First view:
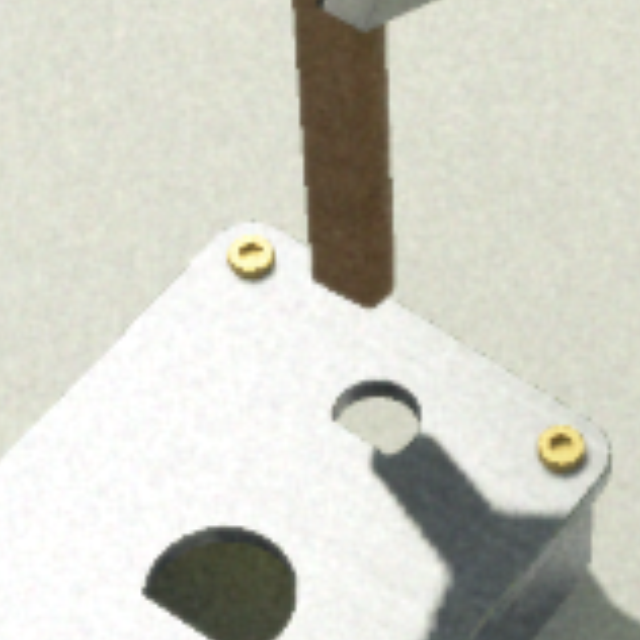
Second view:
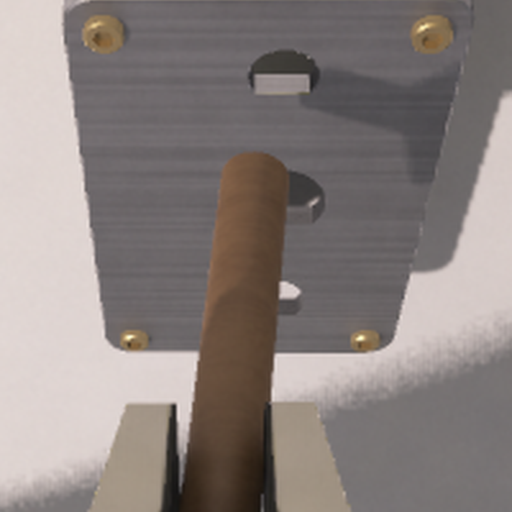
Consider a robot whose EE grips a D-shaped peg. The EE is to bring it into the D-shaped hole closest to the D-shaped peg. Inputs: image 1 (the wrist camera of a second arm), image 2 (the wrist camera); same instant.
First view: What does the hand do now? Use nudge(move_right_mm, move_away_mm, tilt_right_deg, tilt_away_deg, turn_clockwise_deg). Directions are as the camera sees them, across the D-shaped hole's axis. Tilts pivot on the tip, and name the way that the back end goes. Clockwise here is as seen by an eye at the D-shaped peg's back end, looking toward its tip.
nudge(1.5, -4.8, 0, -9, 1)
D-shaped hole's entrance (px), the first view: [376, 417]
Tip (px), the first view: [353, 282]
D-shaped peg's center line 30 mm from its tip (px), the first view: [342, 72]
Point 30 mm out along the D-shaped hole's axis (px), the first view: [367, 261]
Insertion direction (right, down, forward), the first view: [-0.05, 0.56, 0.82]
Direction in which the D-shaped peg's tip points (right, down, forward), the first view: [-0.04, 0.68, 0.73]
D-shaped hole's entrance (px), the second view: [283, 77]
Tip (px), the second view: [255, 177]
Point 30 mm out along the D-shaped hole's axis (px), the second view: [289, 256]
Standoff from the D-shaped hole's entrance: 19.4 mm
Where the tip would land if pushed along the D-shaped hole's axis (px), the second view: [253, 63]
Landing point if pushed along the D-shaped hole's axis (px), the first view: [360, 381]
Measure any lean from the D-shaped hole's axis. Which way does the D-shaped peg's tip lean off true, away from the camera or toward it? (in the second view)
Away
